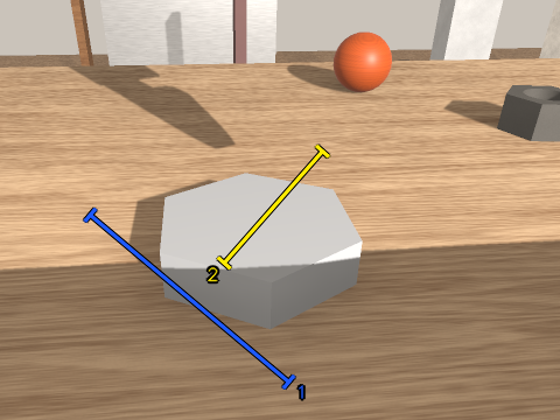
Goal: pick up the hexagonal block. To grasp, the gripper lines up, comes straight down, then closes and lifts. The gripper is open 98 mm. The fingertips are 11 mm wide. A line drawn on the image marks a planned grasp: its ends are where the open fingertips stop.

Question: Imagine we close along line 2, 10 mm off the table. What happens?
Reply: A finger hits the hexagonal block on the way in.
